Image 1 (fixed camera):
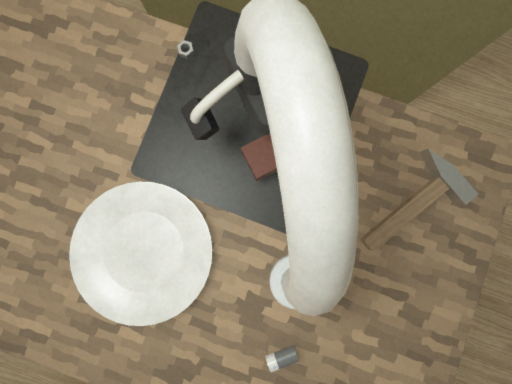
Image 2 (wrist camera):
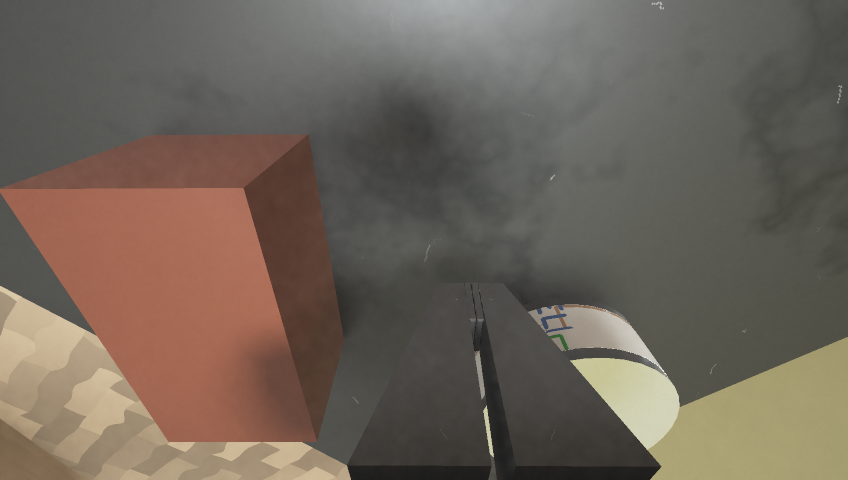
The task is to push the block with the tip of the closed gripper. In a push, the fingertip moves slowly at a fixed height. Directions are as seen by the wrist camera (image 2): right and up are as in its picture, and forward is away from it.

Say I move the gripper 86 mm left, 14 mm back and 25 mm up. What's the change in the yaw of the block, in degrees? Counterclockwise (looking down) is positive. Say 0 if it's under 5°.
39
